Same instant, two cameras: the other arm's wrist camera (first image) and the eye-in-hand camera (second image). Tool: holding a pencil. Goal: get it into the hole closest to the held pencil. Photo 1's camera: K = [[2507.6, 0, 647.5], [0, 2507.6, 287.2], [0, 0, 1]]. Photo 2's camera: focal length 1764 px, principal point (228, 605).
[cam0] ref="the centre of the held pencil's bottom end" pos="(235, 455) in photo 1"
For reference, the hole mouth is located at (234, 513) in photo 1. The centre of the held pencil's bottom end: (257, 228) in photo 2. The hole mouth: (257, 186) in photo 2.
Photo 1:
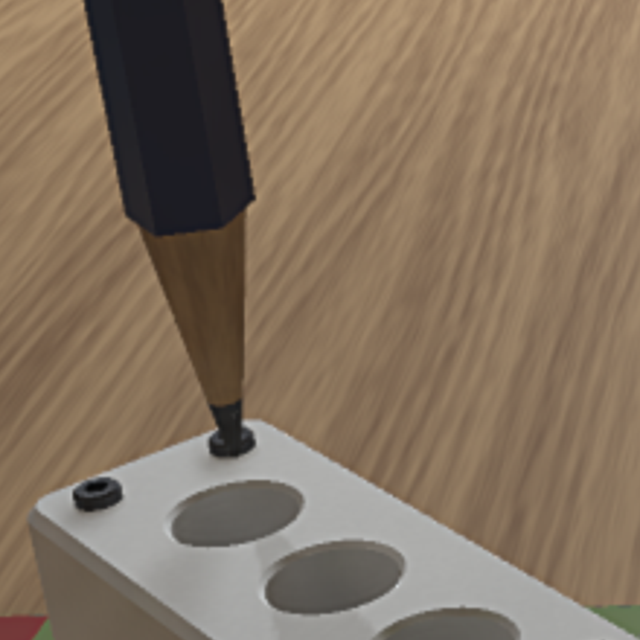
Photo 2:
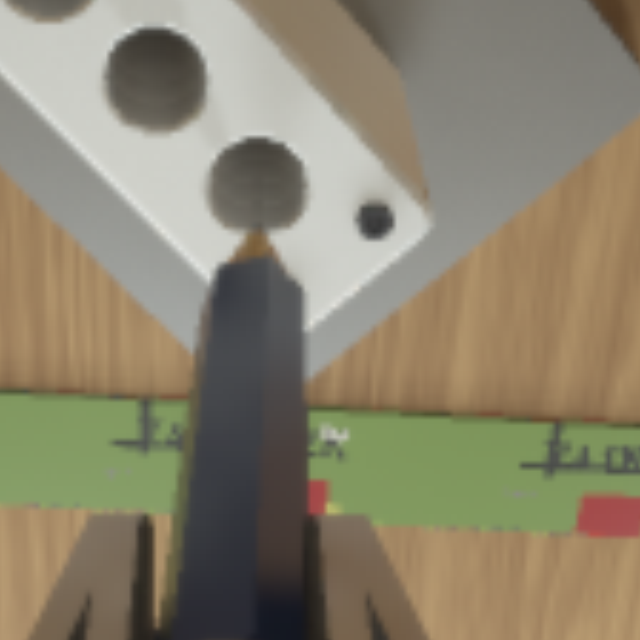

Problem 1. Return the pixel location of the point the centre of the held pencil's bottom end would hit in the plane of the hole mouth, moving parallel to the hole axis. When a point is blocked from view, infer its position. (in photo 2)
(257, 214)
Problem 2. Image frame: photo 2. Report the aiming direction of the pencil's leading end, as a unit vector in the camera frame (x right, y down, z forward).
[0.03, -0.50, 0.87]
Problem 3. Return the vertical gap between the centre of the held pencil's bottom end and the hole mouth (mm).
3.8 mm
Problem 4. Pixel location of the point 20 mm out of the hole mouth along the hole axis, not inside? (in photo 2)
(260, 265)
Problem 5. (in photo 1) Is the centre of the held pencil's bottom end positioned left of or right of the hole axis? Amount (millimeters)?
right, 1.0 mm
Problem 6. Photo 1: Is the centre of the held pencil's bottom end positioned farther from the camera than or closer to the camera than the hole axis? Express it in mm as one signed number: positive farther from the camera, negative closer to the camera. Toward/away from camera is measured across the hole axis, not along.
3.0
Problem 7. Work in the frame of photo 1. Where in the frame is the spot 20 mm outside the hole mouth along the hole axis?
(192, 291)
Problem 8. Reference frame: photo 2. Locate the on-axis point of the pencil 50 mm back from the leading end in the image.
(245, 419)
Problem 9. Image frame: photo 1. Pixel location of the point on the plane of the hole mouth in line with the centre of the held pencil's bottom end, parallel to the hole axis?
(242, 495)
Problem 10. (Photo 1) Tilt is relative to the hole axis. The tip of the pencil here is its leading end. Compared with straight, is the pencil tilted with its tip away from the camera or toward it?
It's tilted with its tip away from the camera.
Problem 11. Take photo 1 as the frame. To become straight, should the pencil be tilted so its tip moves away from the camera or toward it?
It should be tilted so its tip moves toward the camera.
